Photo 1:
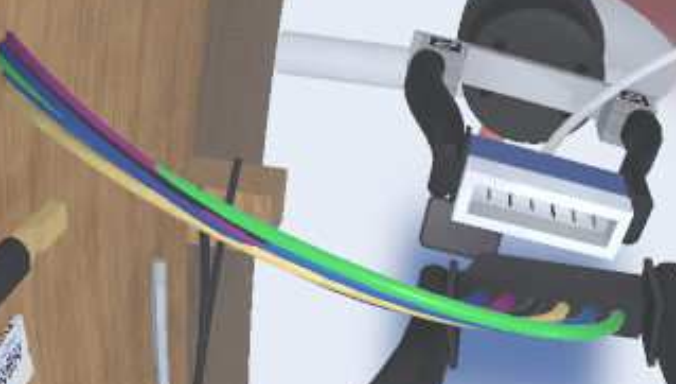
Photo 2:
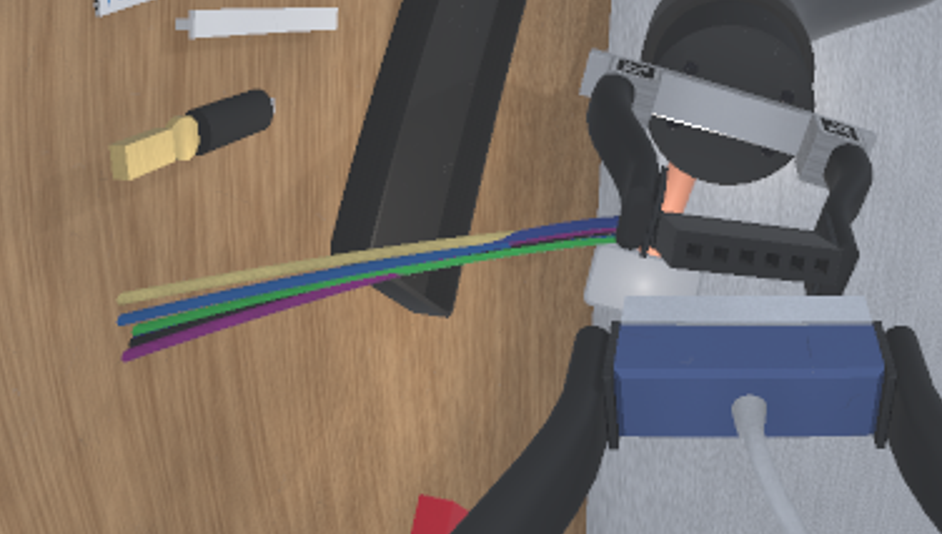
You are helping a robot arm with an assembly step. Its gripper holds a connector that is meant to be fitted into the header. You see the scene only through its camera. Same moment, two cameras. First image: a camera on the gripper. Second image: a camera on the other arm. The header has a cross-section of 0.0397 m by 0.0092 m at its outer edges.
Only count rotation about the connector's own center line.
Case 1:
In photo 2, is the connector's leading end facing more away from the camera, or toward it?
Toward

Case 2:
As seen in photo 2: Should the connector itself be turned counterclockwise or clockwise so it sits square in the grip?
Clockwise

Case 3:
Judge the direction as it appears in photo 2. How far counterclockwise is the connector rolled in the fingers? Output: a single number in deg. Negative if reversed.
+6

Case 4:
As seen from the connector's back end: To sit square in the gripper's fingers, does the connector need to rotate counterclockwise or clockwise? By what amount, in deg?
6 degrees counterclockwise

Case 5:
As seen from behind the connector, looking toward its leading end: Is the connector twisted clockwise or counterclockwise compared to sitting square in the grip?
Clockwise
